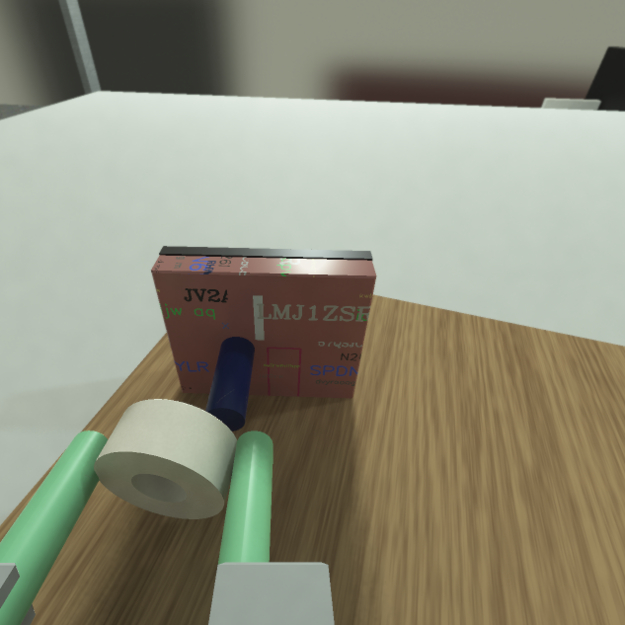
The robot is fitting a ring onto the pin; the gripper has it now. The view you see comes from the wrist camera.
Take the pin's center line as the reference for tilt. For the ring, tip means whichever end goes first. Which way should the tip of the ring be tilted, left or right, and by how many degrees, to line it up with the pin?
Left, 7 degrees
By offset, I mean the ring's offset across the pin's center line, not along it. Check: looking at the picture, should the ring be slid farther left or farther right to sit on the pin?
Farther right
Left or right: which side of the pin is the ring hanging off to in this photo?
left
